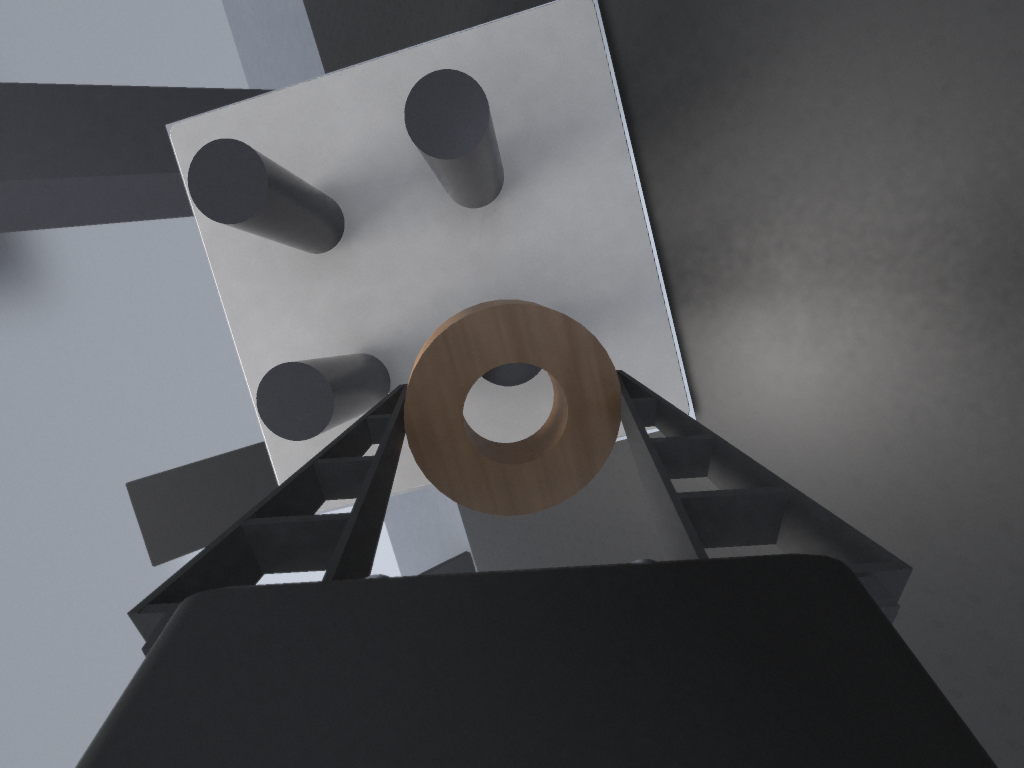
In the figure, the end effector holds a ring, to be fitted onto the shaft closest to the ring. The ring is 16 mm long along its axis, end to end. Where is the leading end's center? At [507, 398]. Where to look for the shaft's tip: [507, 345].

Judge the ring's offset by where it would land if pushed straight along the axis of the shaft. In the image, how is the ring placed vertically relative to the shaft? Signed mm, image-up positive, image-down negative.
-14.4 mm
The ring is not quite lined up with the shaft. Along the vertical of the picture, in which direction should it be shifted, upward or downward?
Upward
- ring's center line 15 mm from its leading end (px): [515, 413]
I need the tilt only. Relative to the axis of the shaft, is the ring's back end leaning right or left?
right
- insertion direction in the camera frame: [0.06, -0.10, 0.99]
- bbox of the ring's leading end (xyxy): [408, 300, 601, 488]
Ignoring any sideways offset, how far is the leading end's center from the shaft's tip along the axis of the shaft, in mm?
Unclear from nearly end-on: about 9 to 25 mm. A look from the side would settle it.
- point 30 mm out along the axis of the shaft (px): [500, 348]
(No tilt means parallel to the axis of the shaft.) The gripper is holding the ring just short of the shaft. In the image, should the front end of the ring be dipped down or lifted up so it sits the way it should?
down
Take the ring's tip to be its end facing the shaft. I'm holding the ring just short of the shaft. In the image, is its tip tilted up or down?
Up
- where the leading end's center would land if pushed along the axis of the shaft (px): [510, 392]
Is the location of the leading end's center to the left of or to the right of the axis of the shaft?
right
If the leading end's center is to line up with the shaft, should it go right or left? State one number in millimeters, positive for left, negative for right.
0.8
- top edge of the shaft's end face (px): [507, 303]
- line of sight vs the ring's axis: 17°
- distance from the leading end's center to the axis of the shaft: 14.5 mm
